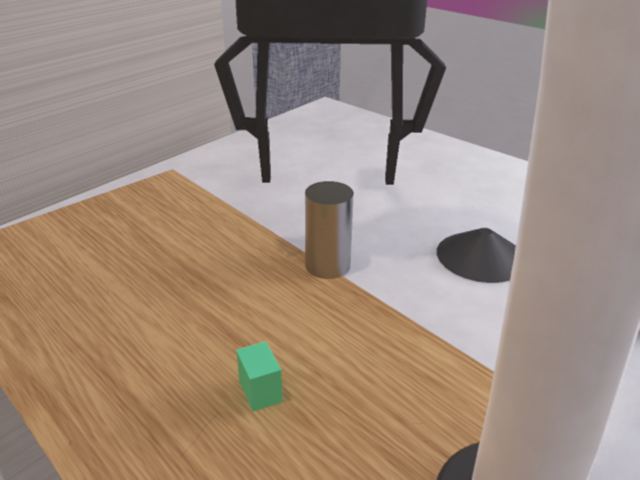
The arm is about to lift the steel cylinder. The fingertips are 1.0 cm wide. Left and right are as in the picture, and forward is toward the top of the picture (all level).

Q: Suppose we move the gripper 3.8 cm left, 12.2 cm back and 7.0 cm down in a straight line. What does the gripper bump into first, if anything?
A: Nothing
